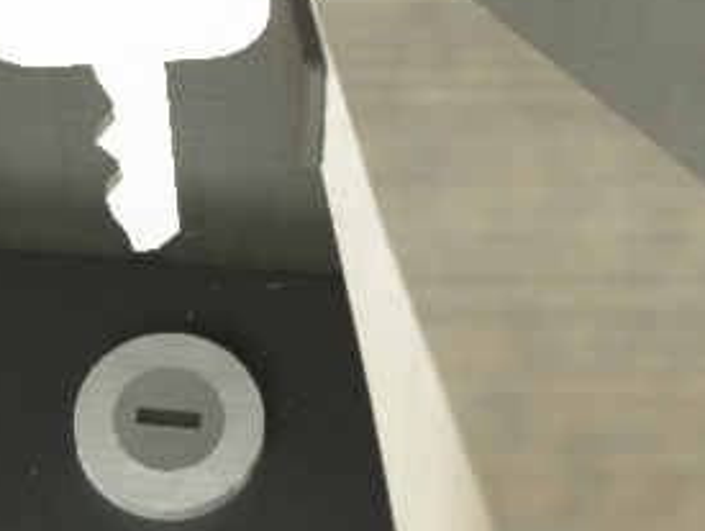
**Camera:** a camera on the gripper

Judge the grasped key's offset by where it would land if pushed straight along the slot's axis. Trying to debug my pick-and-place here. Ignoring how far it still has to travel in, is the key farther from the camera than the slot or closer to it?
Farther

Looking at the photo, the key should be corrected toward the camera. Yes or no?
Yes

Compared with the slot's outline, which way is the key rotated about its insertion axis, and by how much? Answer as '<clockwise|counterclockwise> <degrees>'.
counterclockwise 7

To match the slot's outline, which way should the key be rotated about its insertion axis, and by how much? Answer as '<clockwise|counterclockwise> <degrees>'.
clockwise 7

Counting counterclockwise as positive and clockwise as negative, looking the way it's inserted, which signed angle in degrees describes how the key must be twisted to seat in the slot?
-7°

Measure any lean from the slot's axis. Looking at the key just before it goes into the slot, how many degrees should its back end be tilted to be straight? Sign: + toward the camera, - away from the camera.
+3°

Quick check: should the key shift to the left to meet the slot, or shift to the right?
It should shift to the right.

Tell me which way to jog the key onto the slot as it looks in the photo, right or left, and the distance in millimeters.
Right, 1.3 millimeters
